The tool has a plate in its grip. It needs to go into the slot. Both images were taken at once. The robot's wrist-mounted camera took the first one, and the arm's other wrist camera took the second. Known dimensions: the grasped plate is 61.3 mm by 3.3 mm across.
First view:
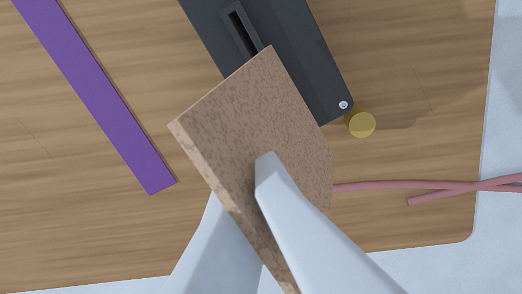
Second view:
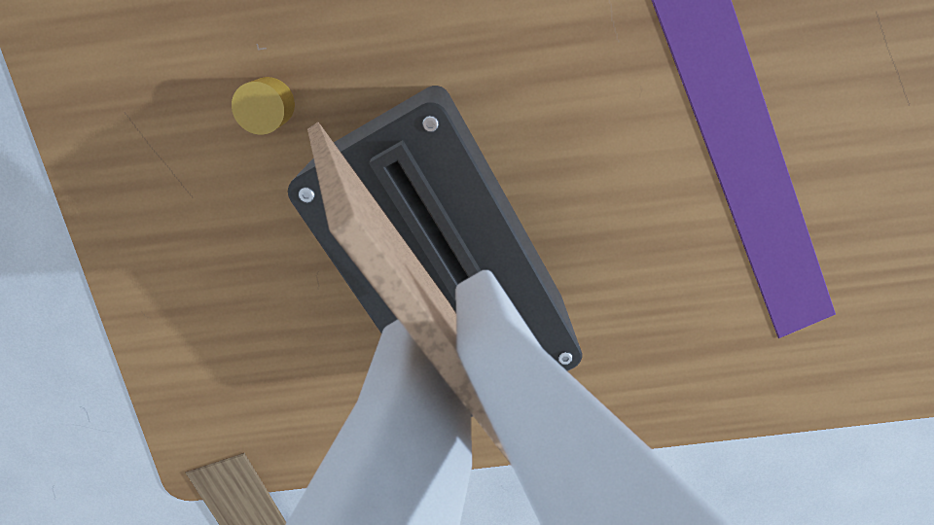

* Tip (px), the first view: (301, 103)
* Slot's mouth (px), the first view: (265, 73)
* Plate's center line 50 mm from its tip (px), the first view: (284, 146)
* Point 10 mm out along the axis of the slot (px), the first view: (265, 76)
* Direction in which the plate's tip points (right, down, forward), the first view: [0.22, -0.41, 0.89]
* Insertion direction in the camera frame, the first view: [-0.01, -0.37, 0.93]
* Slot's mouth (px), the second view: (448, 257)
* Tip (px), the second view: (382, 221)
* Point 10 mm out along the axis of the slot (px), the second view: (447, 270)
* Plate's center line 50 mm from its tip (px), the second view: (416, 283)
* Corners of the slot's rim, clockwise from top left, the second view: (385, 167), (397, 160), (504, 337), (493, 343)
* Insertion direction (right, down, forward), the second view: [-0.01, -0.37, 0.93]
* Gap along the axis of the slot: 7.5 mm
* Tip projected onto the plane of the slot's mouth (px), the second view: (385, 213)
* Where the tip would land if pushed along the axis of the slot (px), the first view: (300, 99)
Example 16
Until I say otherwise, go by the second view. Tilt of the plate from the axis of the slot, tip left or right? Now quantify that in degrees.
Left, 13°
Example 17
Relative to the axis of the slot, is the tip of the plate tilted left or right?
Left
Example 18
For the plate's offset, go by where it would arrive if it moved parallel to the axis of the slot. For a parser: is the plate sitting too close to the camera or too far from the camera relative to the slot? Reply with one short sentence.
It is too close to the camera.
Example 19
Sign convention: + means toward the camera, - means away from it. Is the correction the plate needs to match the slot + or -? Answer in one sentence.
The correction is -.
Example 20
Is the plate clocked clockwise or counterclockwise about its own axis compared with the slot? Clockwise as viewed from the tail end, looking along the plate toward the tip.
Counterclockwise
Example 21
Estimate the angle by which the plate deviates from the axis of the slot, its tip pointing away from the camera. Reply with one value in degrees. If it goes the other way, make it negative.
6
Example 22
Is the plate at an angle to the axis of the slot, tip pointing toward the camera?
No
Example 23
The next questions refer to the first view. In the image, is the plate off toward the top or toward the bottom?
Bottom
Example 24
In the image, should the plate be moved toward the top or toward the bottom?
Top
